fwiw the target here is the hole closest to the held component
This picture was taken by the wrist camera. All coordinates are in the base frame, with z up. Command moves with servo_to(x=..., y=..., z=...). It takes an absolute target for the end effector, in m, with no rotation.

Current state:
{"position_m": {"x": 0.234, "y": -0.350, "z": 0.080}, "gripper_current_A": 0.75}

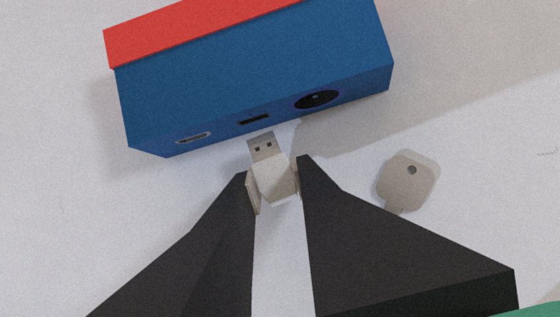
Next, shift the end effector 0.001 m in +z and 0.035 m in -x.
servo_to(x=0.199, y=-0.350, z=0.081)
